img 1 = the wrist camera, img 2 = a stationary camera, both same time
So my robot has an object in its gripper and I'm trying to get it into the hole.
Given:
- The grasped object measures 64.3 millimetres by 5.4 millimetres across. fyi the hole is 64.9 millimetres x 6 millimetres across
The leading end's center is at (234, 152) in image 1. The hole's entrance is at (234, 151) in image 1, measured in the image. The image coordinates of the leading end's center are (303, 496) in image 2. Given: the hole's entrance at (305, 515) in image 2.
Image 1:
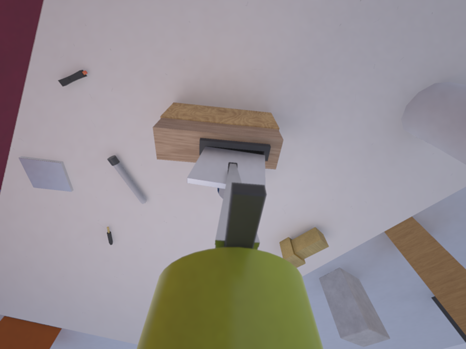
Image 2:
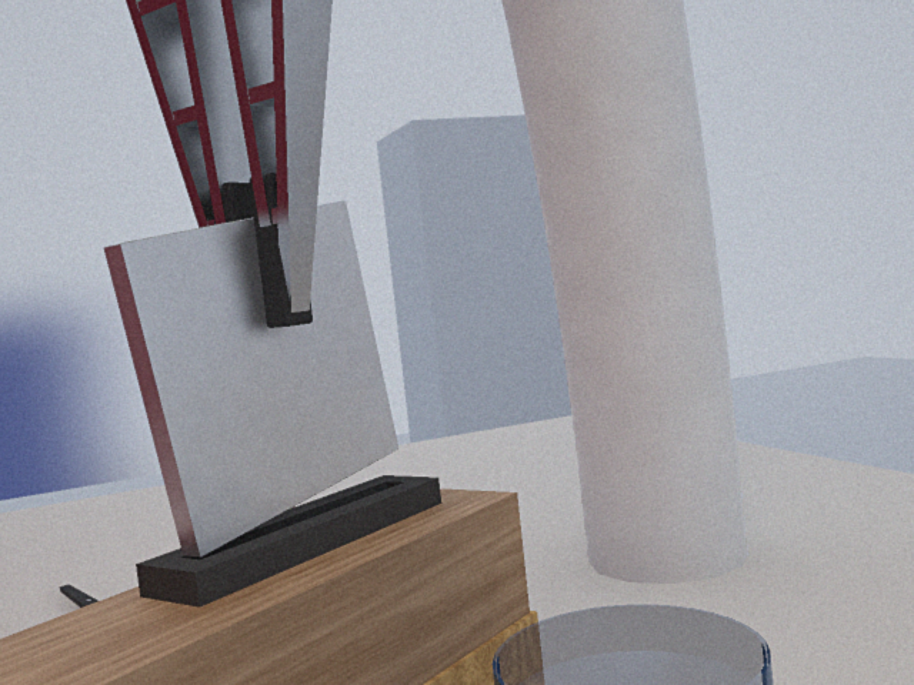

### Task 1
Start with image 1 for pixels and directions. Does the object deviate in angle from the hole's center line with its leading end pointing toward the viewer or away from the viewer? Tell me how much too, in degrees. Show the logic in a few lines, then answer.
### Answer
Leading end at (234, 152)
20 mm back along its center line: (232, 161)
If it were straight, that would be at (235, 162)
The difference has a component of 0.6 px toward the viewer
At about 0.87 px/mm, that's 0.6 / 0.87 = 0.7 mm
Its back end leans asin(0.7 / 20) = 2° that way, so its leading end points away from the viewer
Answer: 2° away
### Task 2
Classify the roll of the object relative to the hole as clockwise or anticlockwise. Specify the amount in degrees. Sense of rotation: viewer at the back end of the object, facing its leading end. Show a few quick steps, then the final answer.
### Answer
Across its leading end, its midline runs from (205, 148) to (264, 157)
Matched to the hole, that would run from (205, 148) to (264, 157)
So it's rolled about 0°
Answer: 0°
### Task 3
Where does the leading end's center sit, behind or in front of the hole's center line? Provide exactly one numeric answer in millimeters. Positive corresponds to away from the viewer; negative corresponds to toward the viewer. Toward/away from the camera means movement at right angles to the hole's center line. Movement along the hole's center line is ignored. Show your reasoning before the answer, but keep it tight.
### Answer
Image 1: leading end at (234, 152), hole at (234, 151)
Image 2: leading end at (303, 496), hole at (305, 515)
Let g be the gap along the axis, d the offset away from image 1's camera, and s the offset to the right in image 1
s ≈ 0.0 mm
In image 1 it looks 1.9 mm out along the axis: 0.46 g + 0.89 d = 1.9
In image 2 it looks 4.2 mm out along the axis: 0.98 g - 0.14 d + 0.17 s = 4.2
Solving: g = 4.3 mm, d = -0.1 mm
Answer: -0.1
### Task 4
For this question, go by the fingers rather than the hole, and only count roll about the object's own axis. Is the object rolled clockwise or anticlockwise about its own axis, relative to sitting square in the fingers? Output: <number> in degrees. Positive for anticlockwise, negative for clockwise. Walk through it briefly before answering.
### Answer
Across its leading end, its midline runs from (205, 148) to (264, 157)
Square in the fingers, that would run from (205, 148) to (264, 157)
So it's rolled about 0°
Answer: 0
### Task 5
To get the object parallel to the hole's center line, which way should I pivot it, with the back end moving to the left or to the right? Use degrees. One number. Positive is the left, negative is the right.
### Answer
-7
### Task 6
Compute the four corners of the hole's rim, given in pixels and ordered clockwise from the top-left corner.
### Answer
(205, 145), (264, 151), (263, 156), (204, 150)
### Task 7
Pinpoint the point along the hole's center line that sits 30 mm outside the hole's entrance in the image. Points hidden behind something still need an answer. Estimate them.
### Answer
(235, 165)
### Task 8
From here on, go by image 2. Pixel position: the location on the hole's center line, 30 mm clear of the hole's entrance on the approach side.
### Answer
(289, 383)
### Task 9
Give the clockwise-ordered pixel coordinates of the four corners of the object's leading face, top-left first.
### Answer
(183, 556), (382, 449), (399, 449), (200, 557)
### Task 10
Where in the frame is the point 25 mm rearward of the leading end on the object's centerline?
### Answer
(278, 389)
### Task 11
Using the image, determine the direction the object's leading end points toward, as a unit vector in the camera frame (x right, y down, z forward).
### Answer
[0.20, 0.97, 0.16]
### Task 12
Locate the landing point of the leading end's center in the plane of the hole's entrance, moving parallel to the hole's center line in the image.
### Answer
(305, 515)
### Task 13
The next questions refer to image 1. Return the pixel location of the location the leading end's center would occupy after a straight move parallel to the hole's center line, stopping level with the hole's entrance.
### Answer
(234, 151)
